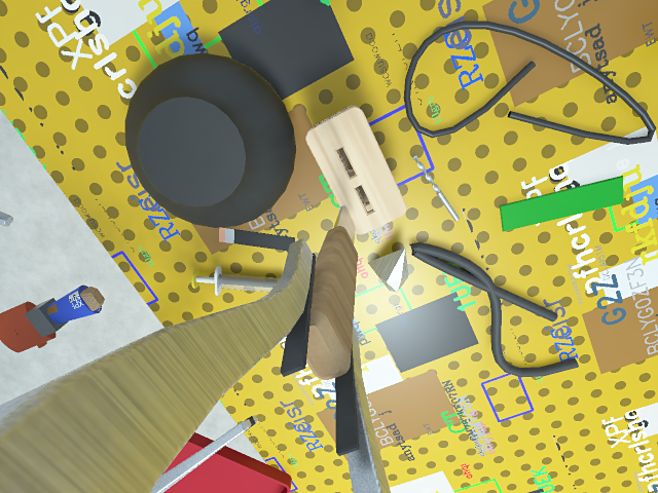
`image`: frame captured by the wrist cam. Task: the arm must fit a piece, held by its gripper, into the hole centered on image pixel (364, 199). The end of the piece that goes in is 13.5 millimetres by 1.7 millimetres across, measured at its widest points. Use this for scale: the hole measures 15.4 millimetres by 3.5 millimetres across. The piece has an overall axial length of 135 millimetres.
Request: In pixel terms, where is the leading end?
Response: (349, 214)
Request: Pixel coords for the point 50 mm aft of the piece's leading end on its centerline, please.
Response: (343, 238)
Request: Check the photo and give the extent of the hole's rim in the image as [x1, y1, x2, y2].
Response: [355, 185, 373, 213]
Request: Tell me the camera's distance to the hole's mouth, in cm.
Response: 20.8 cm
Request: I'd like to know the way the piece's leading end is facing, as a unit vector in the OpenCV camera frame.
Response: [0.09, -0.27, 0.96]
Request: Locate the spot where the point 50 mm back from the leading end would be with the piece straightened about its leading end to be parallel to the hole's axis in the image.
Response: (350, 250)
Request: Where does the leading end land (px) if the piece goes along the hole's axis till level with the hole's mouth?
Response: (348, 212)
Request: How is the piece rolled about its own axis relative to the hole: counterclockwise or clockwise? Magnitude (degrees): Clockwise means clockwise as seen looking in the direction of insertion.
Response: Clockwise, 0.8°
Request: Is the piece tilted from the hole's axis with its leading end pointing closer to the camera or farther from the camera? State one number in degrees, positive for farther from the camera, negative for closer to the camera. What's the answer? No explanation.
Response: 5.8
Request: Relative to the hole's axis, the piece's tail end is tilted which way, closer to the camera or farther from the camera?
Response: Closer
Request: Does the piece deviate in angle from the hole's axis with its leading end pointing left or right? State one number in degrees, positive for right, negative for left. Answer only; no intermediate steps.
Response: 2.5
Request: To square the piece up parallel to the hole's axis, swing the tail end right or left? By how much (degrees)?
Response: Right, 2.5°
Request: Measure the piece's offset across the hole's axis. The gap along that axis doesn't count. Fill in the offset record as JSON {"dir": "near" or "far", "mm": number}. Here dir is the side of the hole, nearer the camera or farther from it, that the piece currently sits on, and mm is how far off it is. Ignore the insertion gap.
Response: {"dir": "far", "mm": 5.7}
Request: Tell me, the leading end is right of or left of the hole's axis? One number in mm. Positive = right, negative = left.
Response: -8.9
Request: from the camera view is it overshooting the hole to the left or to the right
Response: to the left
